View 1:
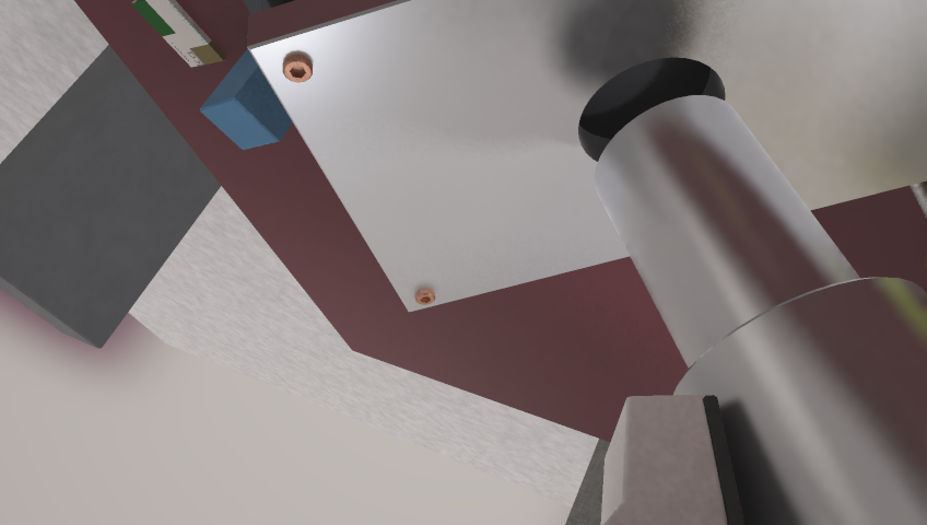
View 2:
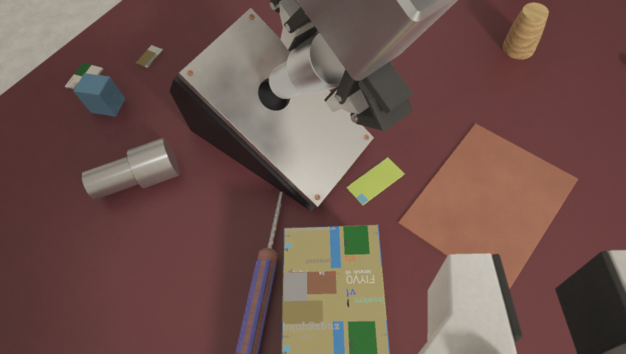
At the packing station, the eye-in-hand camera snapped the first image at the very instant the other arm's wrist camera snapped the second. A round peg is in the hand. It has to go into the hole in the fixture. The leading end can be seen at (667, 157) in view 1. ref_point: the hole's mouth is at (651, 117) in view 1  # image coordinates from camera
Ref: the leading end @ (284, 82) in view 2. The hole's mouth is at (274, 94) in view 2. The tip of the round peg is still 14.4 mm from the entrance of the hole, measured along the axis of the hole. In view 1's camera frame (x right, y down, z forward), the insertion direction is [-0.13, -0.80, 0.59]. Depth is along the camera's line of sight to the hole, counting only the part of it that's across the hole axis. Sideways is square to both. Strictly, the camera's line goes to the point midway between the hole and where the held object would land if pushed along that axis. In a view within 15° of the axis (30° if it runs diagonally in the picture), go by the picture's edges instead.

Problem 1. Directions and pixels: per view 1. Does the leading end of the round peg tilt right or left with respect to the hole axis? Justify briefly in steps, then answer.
Leading end at (667, 157)
50 mm back along its center line: (844, 440)
If it were straight, that would be at (787, 458)
The difference has a component of 60.4 px right
At about 8.93 px/mm, that's 60.4 / 8.93 = 6.8 mm
Its back end leans asin(6.8 / 50) = 8° that way, so its leading end points left
Answer: Left

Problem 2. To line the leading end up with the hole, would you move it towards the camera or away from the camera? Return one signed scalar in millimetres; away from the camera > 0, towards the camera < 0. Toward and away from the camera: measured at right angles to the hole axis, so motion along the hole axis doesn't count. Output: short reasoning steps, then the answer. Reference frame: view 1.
View 1: leading end at (667, 157), hole at (651, 117)
View 2: leading end at (284, 82), hole at (274, 94)
Let g be the gap along the axis, d the offset away from view 1's camera, and s the offset to the right in view 1
s ≈ 0.0 mm
In view 1 it looks 6.8 mm out along the axis: 0.74 g + 0.68 d = 6.8
In view 2 it looks 11.0 mm out along the axis: 0.42 g - 0.88 d + 0.22 s = 11.0
Solving: g = 14.4 mm, d = -5.6 mm
Answer: 5.6
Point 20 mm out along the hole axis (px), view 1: (685, 204)
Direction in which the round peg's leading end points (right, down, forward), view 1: [-0.26, -0.75, 0.61]
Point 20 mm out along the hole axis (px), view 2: (283, 86)
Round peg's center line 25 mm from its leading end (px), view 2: (300, 74)
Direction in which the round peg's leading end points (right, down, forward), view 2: [-0.48, 0.02, 0.88]
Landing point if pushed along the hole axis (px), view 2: (278, 88)
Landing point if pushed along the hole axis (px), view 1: (642, 96)

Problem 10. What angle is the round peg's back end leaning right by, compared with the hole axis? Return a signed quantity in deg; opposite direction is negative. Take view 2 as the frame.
6

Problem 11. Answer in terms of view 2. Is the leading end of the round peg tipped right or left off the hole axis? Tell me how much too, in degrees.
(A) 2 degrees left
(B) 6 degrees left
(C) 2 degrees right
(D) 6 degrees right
B
